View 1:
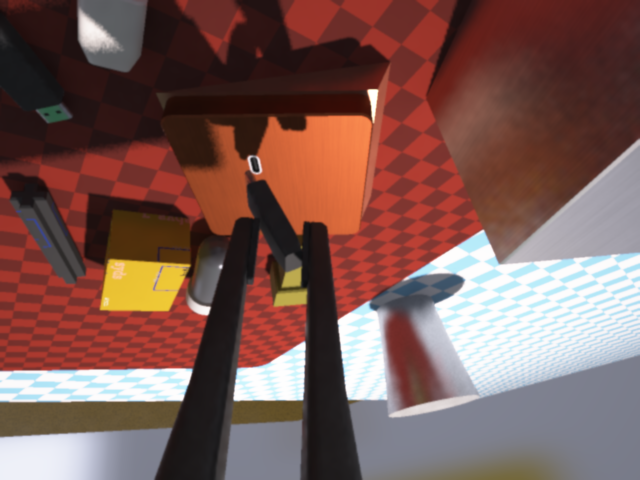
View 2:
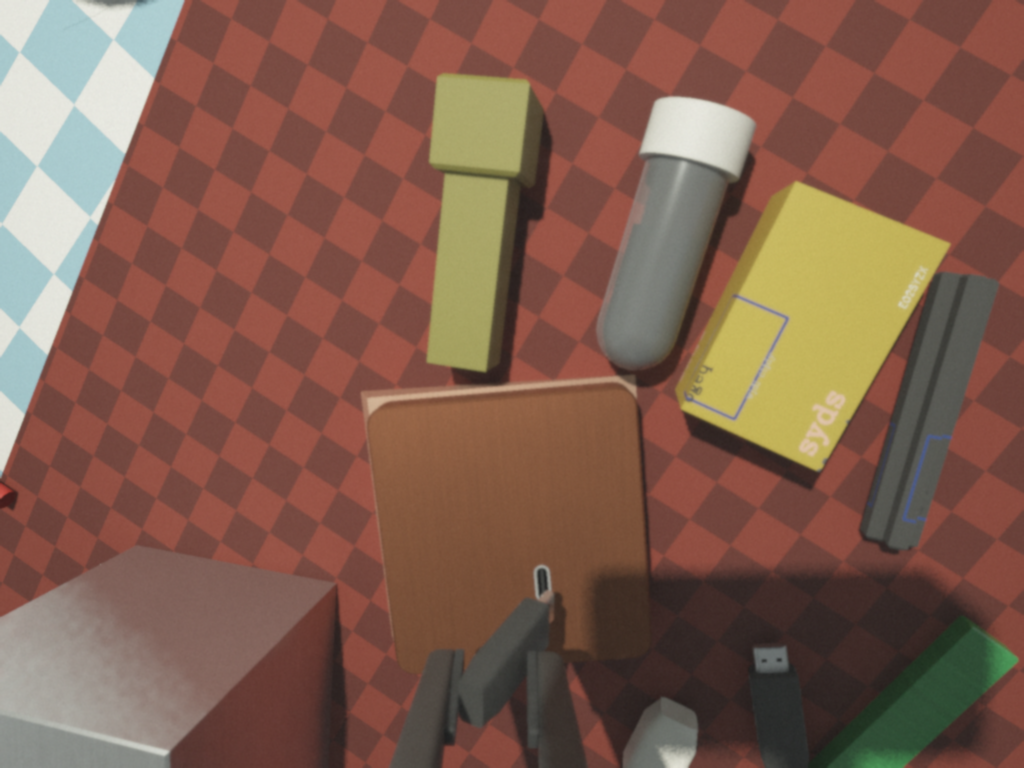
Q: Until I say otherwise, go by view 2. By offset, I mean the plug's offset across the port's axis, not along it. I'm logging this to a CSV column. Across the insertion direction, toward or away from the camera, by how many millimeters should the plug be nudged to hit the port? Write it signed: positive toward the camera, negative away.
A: 1.9
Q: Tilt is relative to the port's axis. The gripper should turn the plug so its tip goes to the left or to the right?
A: So the tip goes to the left.
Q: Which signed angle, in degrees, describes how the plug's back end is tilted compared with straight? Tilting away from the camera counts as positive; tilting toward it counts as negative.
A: +4°
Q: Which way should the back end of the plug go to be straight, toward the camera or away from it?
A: Toward the camera, by 4°.
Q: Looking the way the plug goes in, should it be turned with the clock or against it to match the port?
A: Against it
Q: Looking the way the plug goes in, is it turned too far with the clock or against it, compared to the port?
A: With it
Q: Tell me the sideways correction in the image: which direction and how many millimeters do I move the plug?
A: Left, 1.3 mm
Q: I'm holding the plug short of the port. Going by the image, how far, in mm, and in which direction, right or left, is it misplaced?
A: 1.3 mm, right
